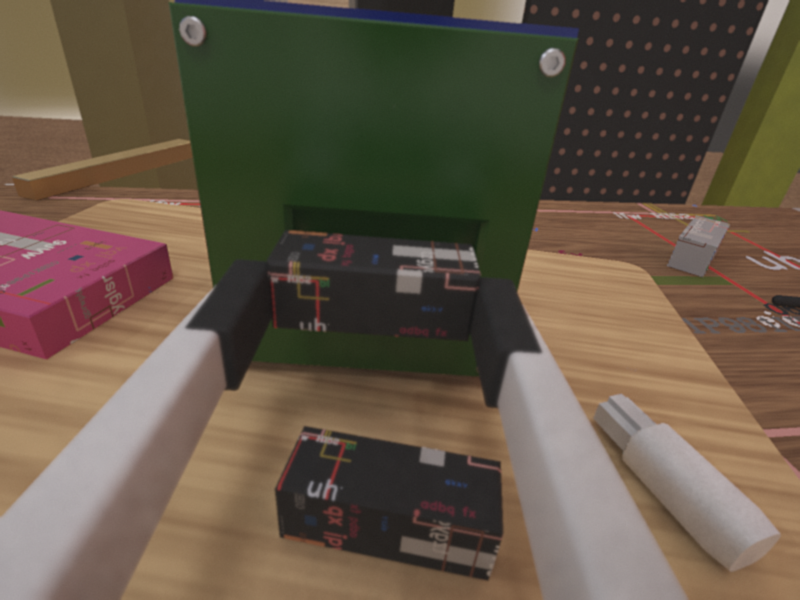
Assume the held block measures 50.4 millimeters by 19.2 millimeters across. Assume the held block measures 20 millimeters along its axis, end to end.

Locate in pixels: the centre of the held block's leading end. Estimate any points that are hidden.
[377, 267]
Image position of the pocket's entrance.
[384, 256]
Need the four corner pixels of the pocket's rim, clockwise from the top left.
[290, 211], [482, 226], [469, 297], [294, 284]
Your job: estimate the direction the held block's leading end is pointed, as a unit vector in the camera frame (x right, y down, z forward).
[0.01, -0.51, 0.86]
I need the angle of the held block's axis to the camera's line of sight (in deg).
27
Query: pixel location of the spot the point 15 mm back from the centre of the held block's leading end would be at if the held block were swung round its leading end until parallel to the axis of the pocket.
[373, 294]
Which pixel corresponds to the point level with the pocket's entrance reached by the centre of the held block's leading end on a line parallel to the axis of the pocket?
[378, 253]
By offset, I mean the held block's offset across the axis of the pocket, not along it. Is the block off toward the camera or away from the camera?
toward the camera
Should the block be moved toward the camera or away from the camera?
away from the camera
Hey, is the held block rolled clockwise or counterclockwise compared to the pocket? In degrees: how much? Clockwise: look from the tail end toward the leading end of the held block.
0°
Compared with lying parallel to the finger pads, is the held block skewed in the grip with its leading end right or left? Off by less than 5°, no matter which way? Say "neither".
neither
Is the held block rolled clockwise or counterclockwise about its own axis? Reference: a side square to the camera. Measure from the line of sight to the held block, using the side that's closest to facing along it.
Counterclockwise
